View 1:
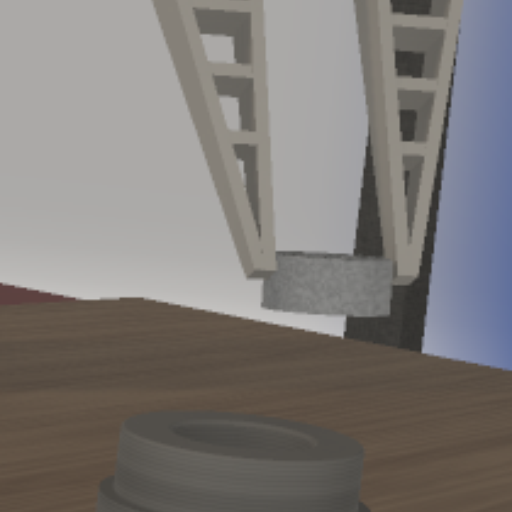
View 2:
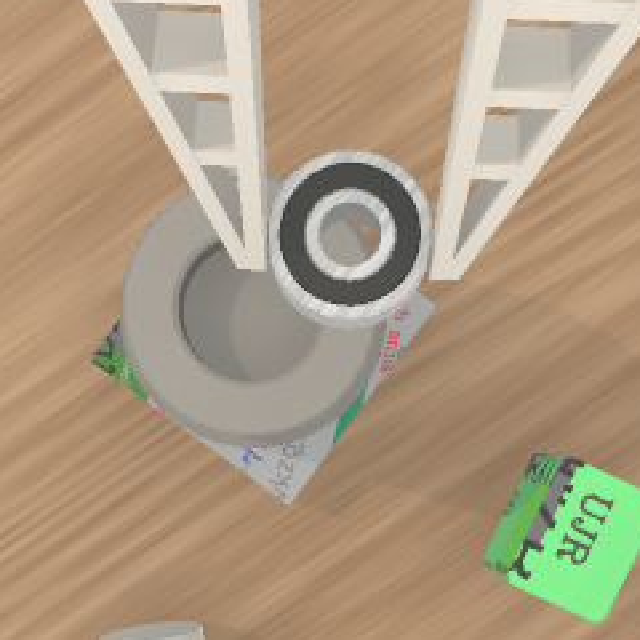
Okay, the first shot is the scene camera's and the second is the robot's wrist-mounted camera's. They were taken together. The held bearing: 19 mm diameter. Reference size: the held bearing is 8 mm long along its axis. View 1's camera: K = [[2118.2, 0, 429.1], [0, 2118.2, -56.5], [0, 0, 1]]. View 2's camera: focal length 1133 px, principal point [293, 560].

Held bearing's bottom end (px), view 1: [325, 310]
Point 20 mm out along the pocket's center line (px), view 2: [242, 291]
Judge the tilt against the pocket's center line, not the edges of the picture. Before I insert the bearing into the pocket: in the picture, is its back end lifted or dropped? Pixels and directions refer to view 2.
Lifted
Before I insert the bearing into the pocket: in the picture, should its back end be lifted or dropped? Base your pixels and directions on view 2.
Dropped
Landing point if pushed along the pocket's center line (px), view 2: [343, 268]
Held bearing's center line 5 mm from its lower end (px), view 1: [327, 276]
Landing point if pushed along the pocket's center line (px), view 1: [311, 429]
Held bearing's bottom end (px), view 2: [349, 249]
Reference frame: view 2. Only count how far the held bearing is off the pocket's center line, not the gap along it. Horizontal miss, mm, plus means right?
12.7 mm
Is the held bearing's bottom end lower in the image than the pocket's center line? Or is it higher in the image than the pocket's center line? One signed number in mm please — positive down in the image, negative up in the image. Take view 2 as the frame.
-5.2
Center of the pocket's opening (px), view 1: [243, 434]
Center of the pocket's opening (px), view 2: [250, 307]
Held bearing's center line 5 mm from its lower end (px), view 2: [349, 240]
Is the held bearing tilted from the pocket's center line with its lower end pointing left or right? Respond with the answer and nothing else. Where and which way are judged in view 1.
Right
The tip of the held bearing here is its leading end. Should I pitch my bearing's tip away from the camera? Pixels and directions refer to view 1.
Yes.
